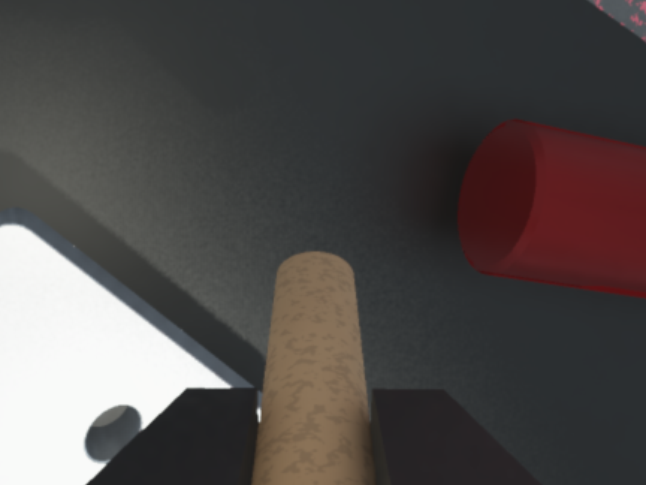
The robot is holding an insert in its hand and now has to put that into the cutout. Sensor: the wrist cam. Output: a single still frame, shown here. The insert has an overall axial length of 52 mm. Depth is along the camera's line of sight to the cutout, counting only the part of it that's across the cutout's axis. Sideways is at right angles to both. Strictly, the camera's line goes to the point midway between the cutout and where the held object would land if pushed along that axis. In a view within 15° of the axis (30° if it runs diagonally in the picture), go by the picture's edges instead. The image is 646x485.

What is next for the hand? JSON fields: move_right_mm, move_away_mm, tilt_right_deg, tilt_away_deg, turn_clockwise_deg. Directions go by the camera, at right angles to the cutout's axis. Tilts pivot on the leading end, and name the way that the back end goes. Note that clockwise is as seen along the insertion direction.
{"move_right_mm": -37.0, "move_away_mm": 14.6, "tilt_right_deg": 20, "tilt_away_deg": -1, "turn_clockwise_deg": -46}
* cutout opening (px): [113, 434]
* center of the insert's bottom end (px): [315, 276]
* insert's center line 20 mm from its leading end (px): [314, 344]
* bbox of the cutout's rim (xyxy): [85, 406, 140, 462]
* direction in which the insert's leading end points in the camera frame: [0.03, -0.39, 0.92]
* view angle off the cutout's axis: 22 degrees
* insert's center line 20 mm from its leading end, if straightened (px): [370, 312]
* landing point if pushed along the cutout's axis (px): [264, 244]
